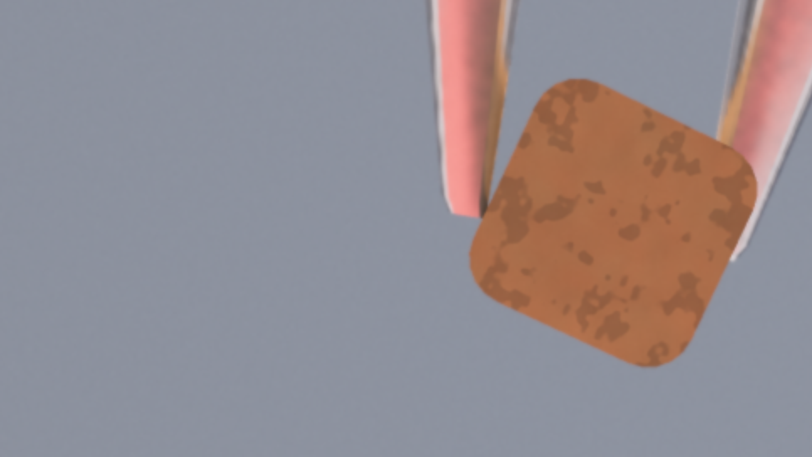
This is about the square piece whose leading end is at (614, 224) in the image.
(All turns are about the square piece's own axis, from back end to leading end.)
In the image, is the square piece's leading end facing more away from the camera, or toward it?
Toward
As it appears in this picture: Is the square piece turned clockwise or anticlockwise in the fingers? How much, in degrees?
16° clockwise
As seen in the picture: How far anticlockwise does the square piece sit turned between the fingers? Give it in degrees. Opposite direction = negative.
-16
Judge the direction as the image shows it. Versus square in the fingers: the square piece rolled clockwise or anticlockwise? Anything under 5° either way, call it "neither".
Clockwise
